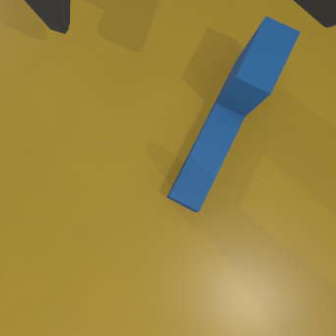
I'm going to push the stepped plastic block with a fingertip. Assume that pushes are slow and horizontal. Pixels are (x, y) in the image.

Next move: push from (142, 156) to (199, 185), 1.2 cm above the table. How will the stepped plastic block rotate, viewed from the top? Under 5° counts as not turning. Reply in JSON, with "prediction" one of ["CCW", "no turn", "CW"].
{"prediction": "CCW"}
